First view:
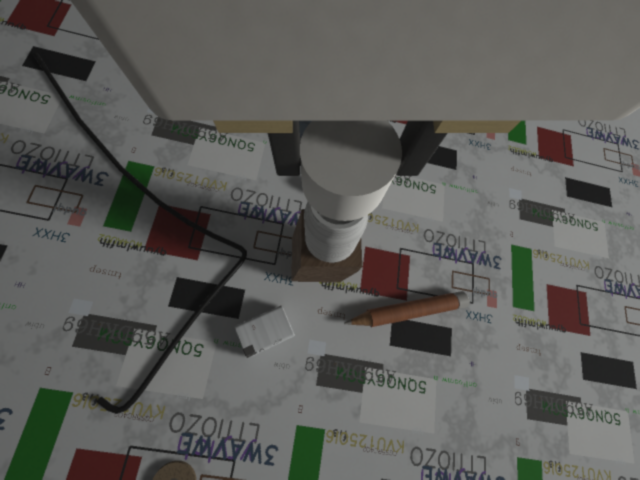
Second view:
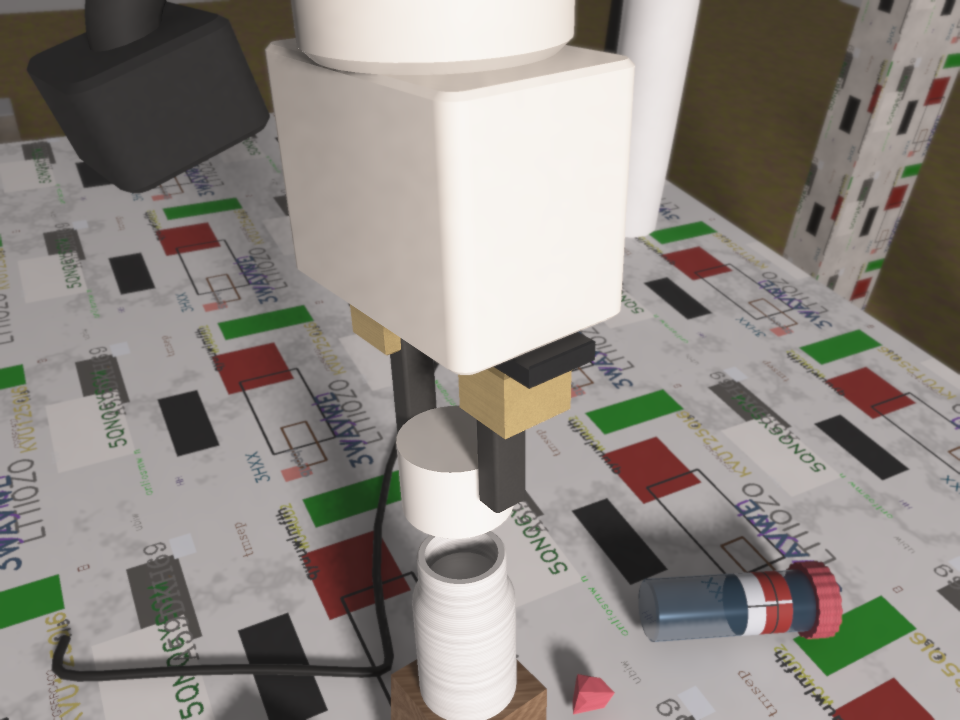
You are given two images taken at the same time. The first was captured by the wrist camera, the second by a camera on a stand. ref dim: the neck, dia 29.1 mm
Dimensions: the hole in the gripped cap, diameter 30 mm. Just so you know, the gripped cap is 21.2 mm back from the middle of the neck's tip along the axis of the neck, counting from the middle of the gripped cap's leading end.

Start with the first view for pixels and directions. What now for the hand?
It's lined up and straight, so guide it straight on.
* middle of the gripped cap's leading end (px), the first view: (343,181)
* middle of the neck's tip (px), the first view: (339,201)
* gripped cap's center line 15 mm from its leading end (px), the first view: (347,163)
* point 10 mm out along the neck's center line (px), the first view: (341,192)
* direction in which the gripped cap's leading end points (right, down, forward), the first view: [0.00, 0.28, 0.96]
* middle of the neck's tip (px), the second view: (461,552)
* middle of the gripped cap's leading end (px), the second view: (458,501)
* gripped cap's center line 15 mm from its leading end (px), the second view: (456,462)
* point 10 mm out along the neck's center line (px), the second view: (460,529)
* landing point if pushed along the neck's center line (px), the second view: (460,553)
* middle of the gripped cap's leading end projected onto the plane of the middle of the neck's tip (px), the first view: (339,201)
